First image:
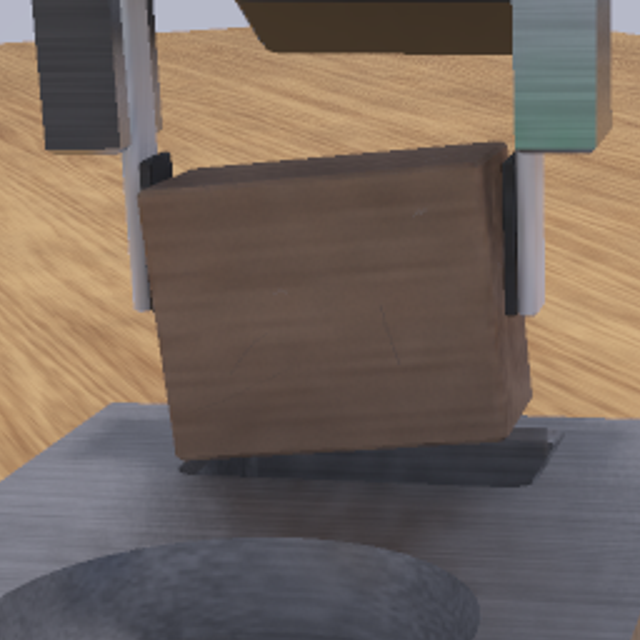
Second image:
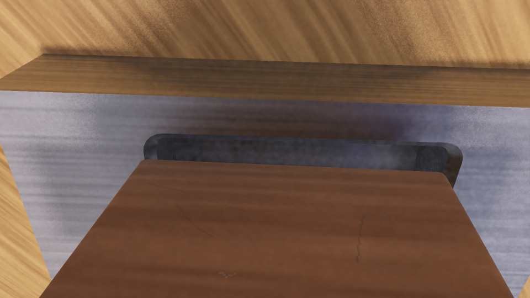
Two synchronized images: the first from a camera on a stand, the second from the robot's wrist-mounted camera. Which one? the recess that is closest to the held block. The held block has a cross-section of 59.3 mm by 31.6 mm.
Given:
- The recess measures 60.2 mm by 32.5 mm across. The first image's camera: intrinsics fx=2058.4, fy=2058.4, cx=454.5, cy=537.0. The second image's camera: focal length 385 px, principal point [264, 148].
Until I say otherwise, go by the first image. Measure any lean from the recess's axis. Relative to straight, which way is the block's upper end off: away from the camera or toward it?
Its upper end is off away from the camera.

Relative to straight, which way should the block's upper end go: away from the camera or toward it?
Its upper end should go toward the camera.

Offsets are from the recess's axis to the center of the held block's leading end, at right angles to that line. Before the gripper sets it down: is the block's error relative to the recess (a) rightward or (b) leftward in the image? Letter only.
b

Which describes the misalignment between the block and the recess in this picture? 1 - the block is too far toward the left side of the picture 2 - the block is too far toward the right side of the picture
1

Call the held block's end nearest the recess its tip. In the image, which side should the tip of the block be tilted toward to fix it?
Left
